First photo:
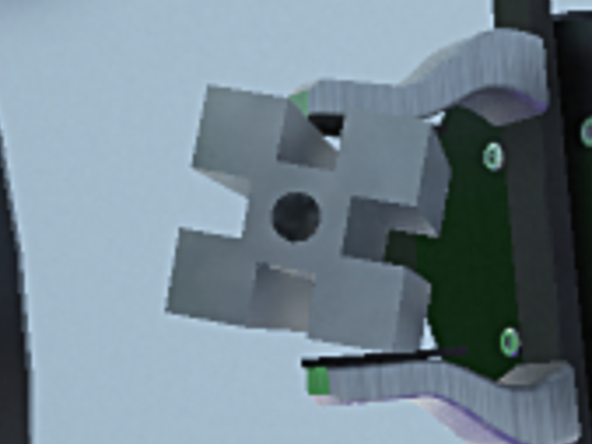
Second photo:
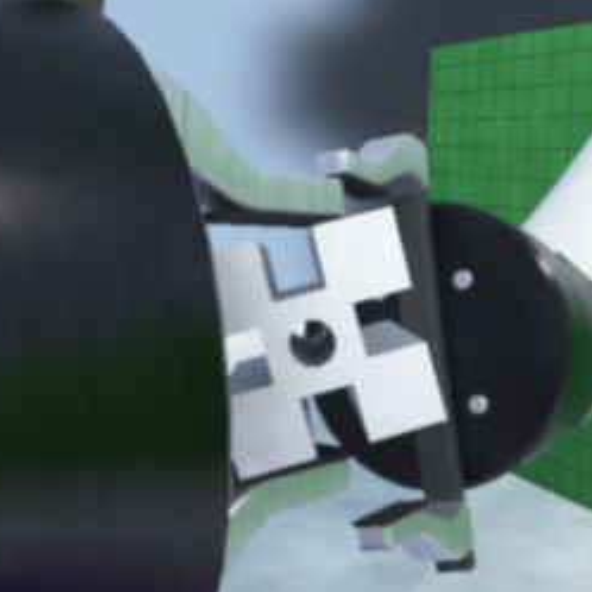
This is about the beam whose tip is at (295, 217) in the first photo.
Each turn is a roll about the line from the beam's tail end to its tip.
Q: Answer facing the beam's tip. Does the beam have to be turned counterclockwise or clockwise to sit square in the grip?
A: counterclockwise
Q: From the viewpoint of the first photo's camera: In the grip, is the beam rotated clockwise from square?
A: yes
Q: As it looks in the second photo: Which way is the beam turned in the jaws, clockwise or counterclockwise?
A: counterclockwise
